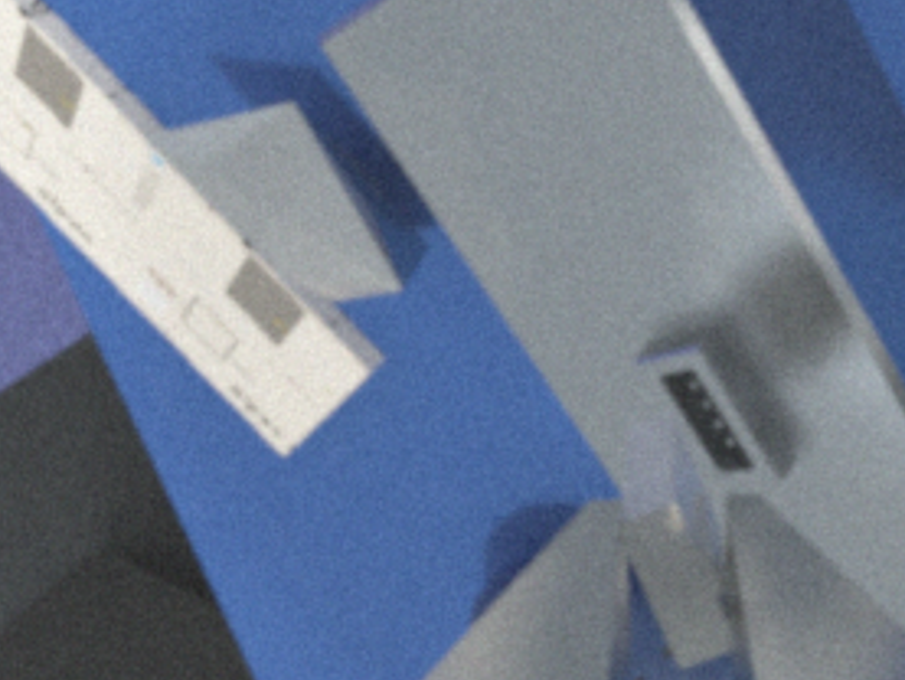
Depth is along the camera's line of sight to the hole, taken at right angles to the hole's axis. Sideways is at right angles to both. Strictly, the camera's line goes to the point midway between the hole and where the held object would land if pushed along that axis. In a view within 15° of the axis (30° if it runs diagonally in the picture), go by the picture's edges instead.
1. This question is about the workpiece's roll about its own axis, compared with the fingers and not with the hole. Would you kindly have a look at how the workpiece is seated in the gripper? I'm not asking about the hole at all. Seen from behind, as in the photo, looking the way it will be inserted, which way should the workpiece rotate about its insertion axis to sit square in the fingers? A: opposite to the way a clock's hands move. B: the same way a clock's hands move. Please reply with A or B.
B

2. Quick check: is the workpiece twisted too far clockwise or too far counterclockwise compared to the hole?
clockwise

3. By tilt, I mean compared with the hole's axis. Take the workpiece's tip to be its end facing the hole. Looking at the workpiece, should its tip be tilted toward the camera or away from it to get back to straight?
toward

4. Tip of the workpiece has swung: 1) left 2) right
1

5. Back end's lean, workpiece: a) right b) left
a

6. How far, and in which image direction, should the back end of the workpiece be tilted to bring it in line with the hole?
16.5° to the left
